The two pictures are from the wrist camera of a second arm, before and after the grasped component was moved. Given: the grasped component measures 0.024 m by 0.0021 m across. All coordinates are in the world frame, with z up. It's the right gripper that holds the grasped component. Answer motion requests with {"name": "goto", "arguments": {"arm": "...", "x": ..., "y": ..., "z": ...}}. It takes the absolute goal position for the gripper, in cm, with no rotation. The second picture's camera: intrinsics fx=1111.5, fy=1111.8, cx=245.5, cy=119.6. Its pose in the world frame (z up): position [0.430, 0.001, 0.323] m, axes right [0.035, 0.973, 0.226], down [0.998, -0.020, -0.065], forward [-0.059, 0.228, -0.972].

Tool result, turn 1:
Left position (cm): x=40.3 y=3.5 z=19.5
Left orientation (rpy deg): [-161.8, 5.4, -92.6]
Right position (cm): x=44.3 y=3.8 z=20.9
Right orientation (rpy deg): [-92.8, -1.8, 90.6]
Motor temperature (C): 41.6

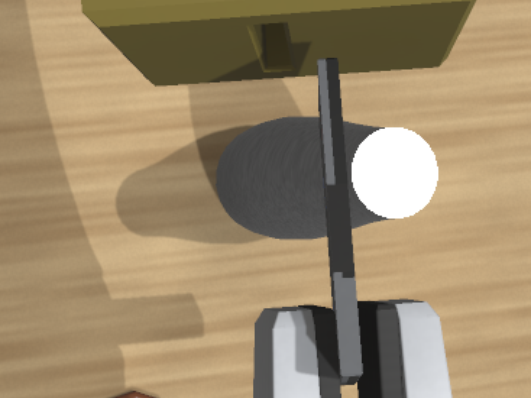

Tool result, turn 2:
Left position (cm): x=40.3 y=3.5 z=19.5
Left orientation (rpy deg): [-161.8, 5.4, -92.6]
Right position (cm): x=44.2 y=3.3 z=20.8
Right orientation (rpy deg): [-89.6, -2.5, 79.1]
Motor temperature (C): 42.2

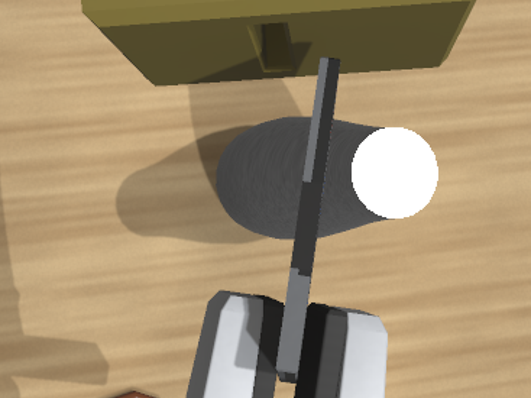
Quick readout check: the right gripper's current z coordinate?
20.8
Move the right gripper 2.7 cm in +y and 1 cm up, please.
{"name": "goto", "arguments": {"arm": "right", "x": 44.2, "y": 6.0, "z": 21.8}}
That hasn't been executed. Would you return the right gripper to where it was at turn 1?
{"name": "goto", "arguments": {"arm": "right", "x": 44.3, "y": 3.8, "z": 20.9}}
